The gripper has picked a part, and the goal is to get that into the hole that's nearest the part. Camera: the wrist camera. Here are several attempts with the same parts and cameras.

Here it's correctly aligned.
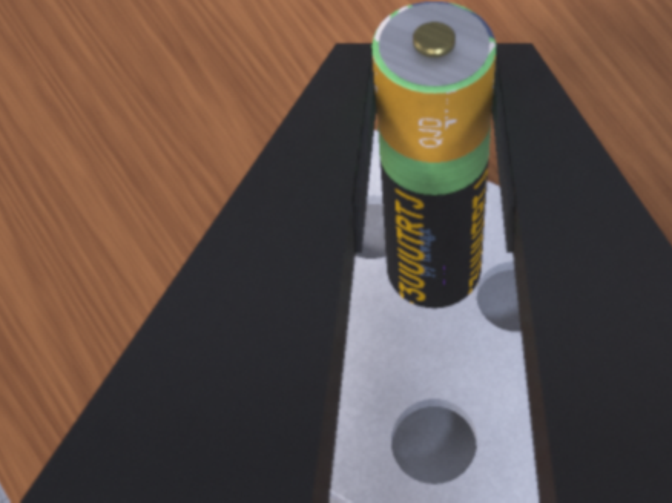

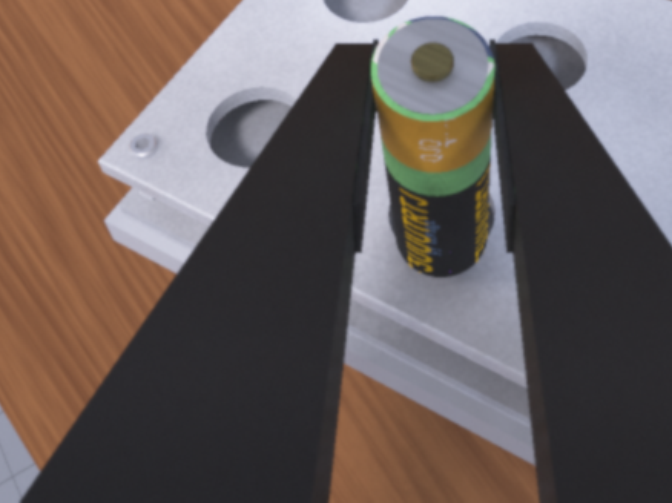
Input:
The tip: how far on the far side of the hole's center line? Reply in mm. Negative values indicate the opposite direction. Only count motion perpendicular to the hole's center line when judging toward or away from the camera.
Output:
-4.6
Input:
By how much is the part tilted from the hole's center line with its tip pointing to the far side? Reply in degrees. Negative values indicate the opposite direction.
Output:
8
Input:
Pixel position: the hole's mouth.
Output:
[441, 212]
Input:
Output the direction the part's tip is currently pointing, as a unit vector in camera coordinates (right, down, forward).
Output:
[0.03, 0.54, 0.84]

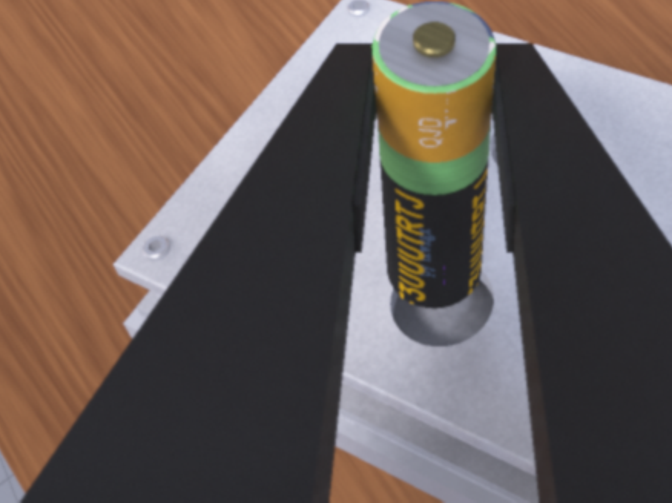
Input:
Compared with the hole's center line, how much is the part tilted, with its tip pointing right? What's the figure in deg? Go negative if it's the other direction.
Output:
-5
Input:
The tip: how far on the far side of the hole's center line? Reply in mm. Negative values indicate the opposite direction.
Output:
-3.5
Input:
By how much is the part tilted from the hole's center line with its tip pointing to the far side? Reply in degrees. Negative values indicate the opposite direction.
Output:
5
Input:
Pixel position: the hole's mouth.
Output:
[441, 299]
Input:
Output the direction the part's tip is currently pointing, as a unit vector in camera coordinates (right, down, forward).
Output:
[0.00, 0.67, 0.74]
